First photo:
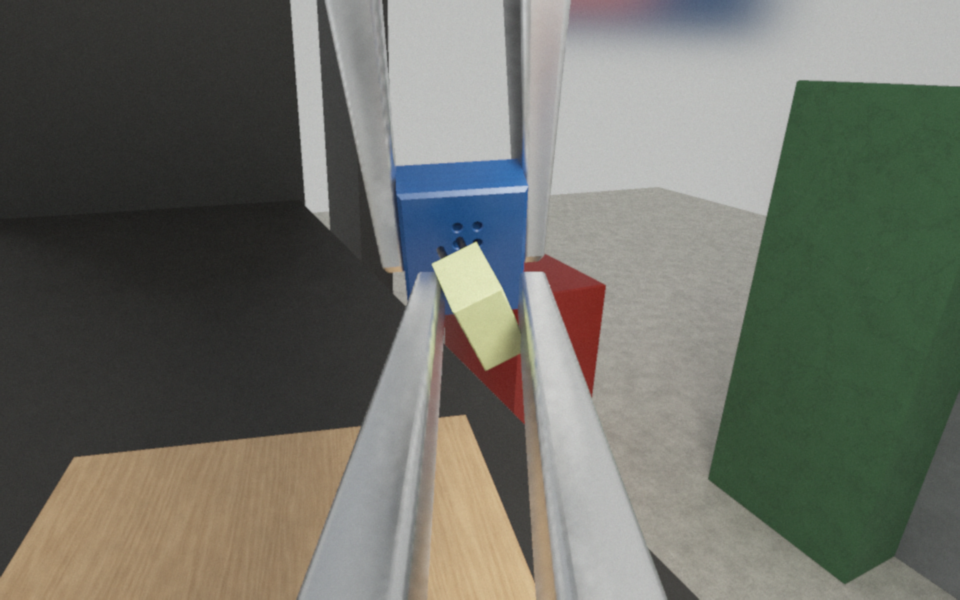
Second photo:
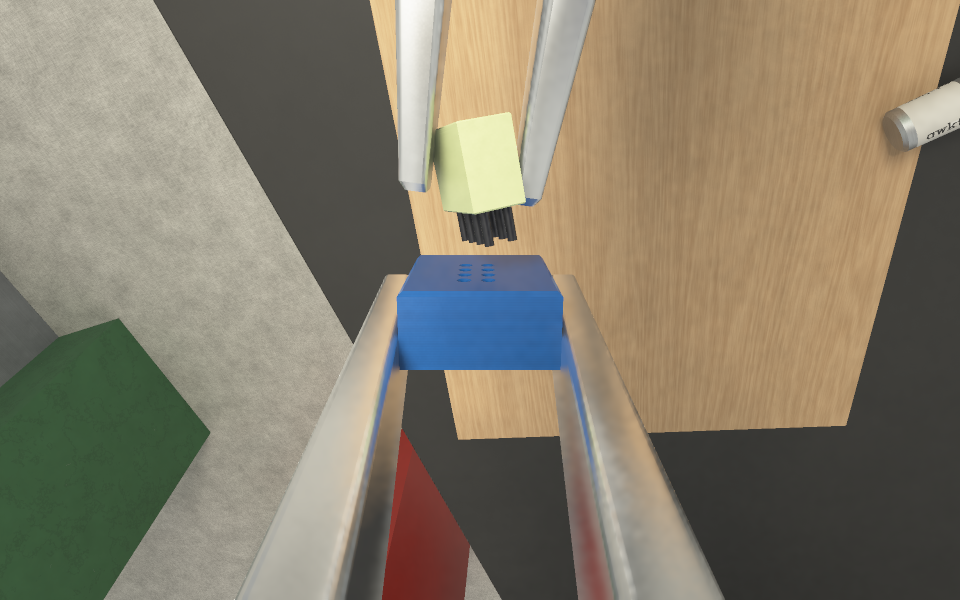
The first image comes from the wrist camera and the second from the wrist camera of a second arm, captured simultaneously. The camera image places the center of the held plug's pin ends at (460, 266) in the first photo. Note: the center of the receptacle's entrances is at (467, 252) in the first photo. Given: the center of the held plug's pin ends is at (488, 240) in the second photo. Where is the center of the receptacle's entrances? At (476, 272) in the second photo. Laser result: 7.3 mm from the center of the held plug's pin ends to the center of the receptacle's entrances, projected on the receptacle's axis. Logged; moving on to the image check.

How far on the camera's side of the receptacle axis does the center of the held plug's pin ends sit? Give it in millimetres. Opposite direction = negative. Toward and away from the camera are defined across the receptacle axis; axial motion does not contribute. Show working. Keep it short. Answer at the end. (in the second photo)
The second photo: leading end at (488, 240), receptacle at (476, 272)
The first photo: leading end at (460, 266), receptacle at (467, 252)
Let g be the gap along the axis, d the offset away from the second photo's camera, and s the offset to the right in the second photo
s ≈ 2.5 mm
In the second photo it looks 6.9 mm out along the axis: 0.98 g + 0.22 d = 6.9
In the first photo it looks 3.2 mm out along the axis: 0.57 g + 0.81 d - 0.12 s = 3.2
Solving: g = 7.2 mm, d = -0.8 mm
Answer: +0.8
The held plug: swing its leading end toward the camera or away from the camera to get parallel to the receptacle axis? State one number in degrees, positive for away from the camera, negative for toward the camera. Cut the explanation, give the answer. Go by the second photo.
+1
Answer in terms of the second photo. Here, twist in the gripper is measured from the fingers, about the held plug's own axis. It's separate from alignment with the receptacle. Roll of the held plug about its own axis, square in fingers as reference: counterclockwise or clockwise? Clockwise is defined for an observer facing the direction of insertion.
Counterclockwise
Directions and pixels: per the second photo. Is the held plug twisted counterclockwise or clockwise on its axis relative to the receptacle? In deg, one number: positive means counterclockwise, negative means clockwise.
+20
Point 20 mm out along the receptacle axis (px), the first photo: (477, 300)
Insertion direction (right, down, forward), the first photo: [-0.13, -0.63, 0.77]
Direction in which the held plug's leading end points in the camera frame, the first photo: [-0.31, -0.62, 0.72]
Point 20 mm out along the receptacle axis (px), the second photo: (476, 179)
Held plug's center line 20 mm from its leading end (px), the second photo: (470, 146)
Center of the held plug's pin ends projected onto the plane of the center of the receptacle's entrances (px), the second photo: (488, 273)
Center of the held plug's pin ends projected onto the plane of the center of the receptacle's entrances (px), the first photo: (457, 250)
